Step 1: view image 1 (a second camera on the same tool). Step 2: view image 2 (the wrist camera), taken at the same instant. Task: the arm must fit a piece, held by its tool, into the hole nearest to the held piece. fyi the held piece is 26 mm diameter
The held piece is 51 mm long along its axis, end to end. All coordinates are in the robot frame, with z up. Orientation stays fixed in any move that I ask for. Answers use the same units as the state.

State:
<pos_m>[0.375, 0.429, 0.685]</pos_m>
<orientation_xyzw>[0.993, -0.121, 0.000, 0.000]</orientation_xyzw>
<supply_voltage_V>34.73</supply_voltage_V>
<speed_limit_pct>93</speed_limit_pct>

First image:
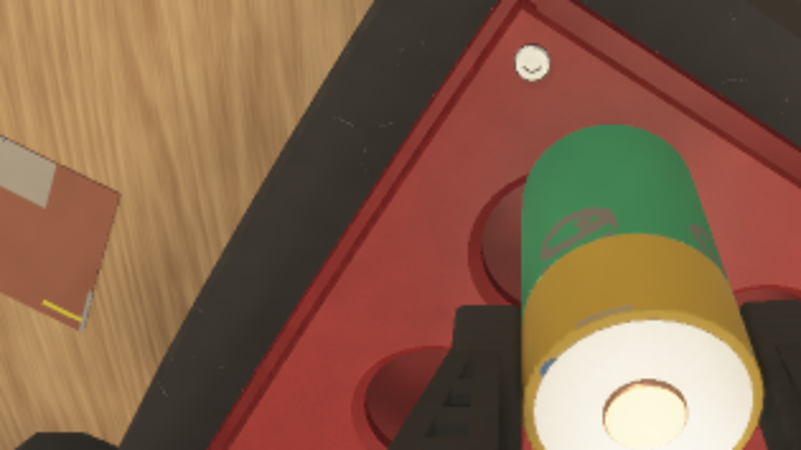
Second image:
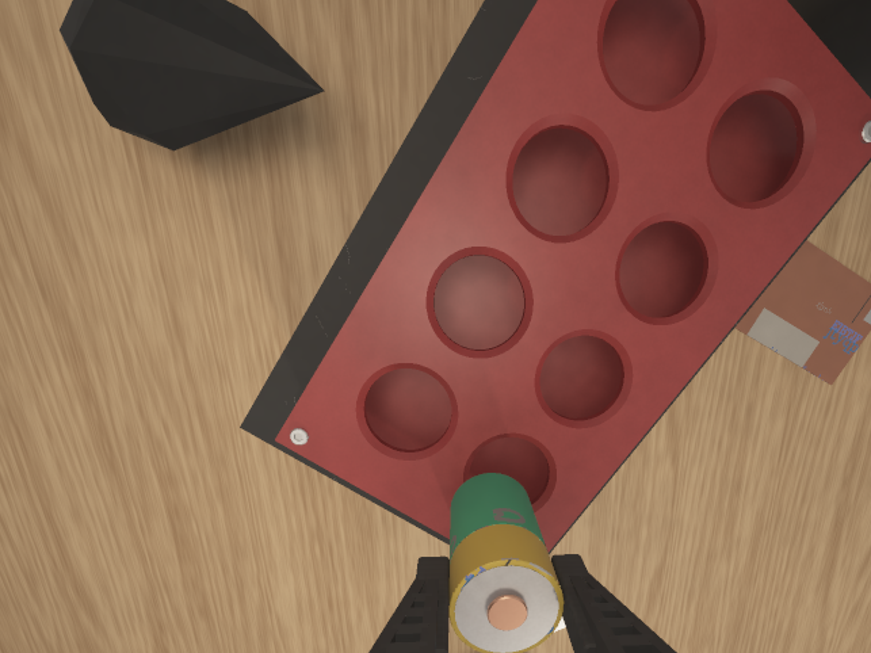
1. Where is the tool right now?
[0.375, 0.429, 0.685]
